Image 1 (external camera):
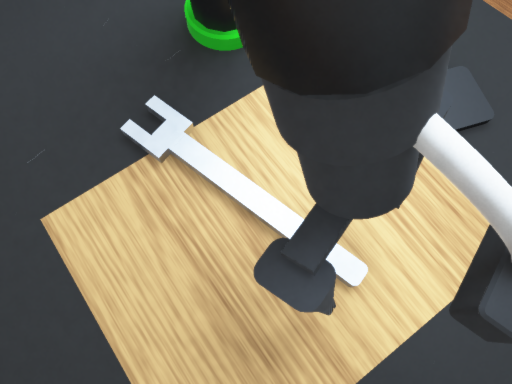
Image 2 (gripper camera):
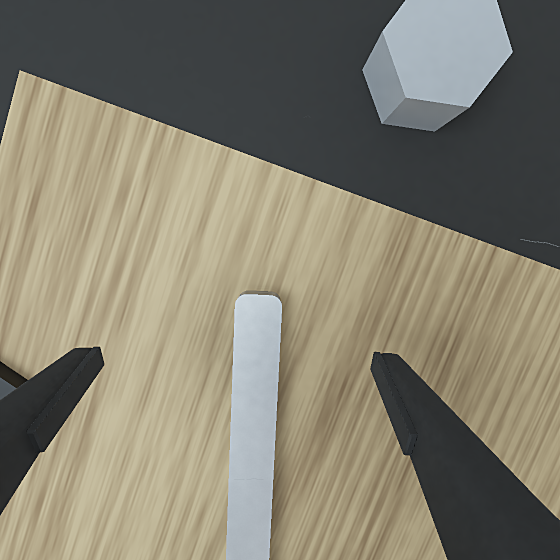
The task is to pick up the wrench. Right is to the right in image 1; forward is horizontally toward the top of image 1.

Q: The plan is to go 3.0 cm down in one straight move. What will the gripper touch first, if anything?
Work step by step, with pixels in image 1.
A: Path of the gripper's tip: (364, 253) to (354, 259)
Height above the table: 5.5 cm to 2.5 cm
Nothing is in the way.
Answer: Nothing
